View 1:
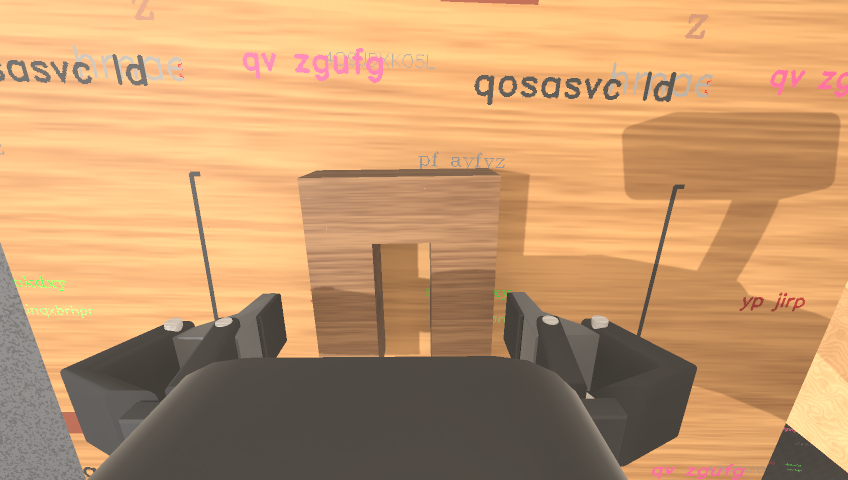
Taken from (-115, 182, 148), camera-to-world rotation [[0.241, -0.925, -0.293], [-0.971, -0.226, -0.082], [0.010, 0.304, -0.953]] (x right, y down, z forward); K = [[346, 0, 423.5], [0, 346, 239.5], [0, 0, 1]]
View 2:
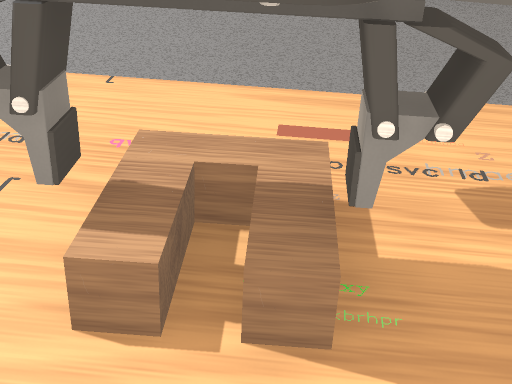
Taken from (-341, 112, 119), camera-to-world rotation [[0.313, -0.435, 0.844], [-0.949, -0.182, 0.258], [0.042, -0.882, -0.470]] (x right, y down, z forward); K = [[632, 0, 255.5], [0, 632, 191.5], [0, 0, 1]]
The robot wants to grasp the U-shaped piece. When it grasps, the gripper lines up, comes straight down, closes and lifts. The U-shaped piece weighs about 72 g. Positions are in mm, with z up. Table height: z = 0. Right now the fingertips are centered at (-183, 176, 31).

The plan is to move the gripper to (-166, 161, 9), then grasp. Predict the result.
A finger hits the U-shaped piece on the way in.
